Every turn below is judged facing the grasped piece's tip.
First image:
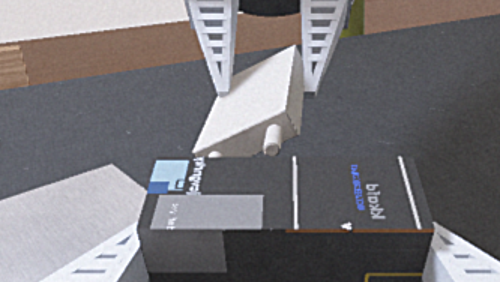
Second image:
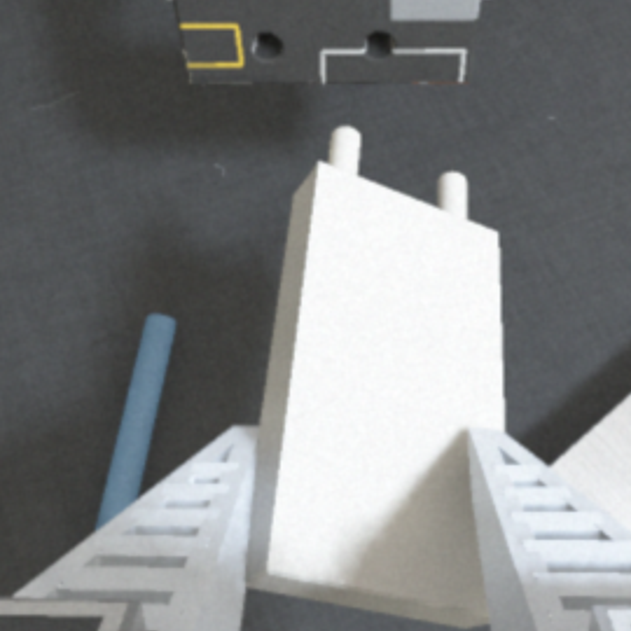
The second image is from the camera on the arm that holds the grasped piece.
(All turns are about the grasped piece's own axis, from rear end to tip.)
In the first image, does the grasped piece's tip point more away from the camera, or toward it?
Toward
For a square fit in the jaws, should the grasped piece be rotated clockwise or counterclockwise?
Clockwise
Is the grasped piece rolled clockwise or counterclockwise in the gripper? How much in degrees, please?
28° counterclockwise
